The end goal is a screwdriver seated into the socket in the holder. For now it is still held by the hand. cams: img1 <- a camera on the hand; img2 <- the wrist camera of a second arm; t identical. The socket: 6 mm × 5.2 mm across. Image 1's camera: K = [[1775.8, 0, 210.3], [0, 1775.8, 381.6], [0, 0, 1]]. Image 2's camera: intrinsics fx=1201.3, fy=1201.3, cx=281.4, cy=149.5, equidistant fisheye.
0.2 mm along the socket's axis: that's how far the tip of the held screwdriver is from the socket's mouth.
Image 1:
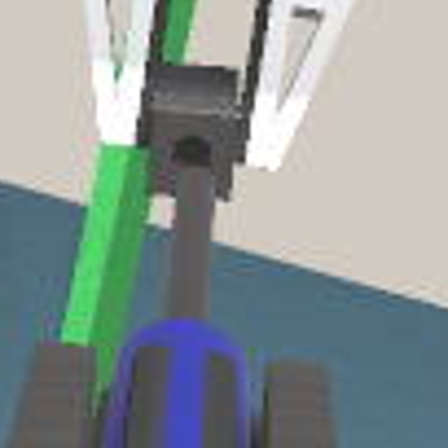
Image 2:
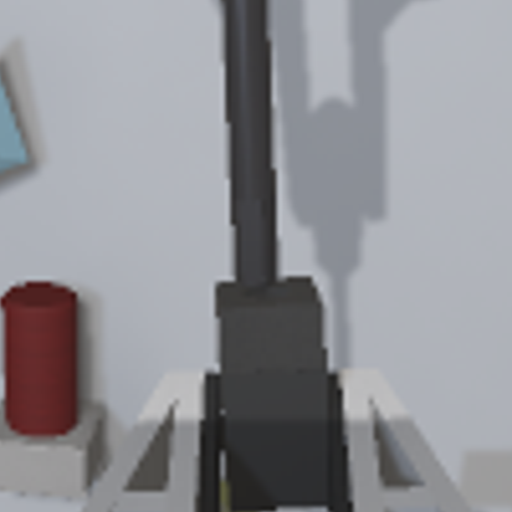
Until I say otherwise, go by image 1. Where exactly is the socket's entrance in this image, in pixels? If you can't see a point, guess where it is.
(191, 155)
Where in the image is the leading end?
(196, 182)
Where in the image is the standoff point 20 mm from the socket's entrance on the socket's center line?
(186, 203)
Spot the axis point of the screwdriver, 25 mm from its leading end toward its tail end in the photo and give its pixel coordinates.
(191, 246)
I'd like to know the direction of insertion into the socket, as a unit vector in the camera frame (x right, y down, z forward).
[0.02, -0.41, 0.91]
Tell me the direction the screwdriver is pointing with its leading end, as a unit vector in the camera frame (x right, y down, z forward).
[0.02, -0.41, 0.91]
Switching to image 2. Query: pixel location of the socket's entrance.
(267, 292)
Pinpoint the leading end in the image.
(256, 282)
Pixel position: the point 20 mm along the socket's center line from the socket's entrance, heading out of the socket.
(259, 112)
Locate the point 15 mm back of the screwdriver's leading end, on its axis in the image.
(251, 152)
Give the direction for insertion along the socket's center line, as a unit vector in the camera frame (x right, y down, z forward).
[0.04, 0.99, 0.15]
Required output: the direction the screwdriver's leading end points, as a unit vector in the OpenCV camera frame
[0.04, 0.99, 0.15]
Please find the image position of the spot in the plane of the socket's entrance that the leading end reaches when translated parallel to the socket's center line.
(256, 284)
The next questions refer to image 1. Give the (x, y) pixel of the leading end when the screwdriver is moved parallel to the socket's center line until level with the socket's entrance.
(196, 181)
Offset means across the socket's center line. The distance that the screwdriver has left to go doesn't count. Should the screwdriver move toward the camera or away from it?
toward
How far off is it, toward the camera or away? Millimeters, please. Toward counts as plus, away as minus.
-3.6 mm
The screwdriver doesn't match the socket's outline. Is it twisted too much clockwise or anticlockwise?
anticlockwise
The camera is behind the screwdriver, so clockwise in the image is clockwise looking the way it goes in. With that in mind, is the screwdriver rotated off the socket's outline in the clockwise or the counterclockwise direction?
It's rotated off in the counterclockwise direction.
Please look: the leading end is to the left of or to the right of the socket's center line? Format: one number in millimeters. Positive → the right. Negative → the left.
0.9
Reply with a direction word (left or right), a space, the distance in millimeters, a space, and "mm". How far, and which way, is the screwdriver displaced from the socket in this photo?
right 0.9 mm
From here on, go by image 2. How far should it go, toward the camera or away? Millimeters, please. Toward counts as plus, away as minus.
+3.6 mm
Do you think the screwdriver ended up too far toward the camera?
No
